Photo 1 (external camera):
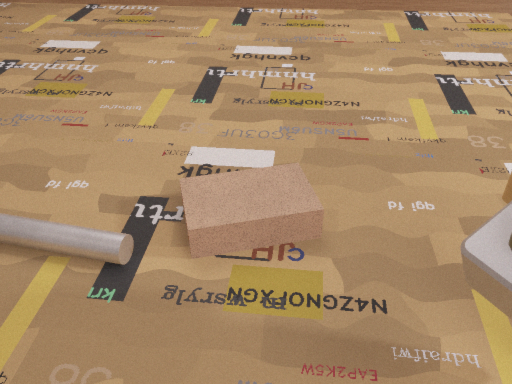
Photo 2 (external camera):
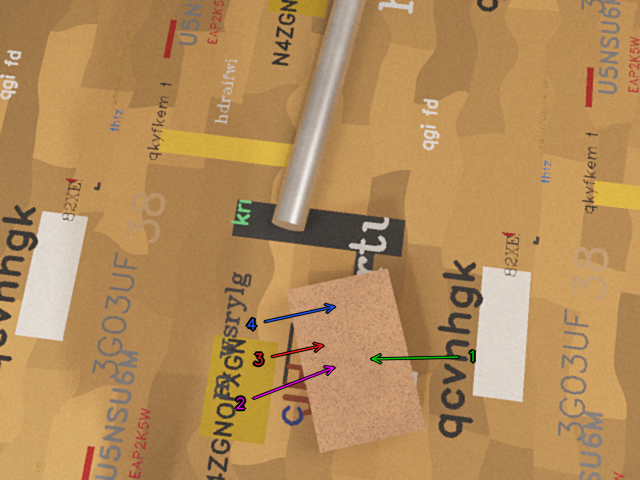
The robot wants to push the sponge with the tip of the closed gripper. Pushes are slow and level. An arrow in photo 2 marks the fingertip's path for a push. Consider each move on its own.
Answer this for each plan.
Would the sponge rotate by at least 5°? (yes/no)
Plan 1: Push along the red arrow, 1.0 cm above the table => yes
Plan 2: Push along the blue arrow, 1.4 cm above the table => yes
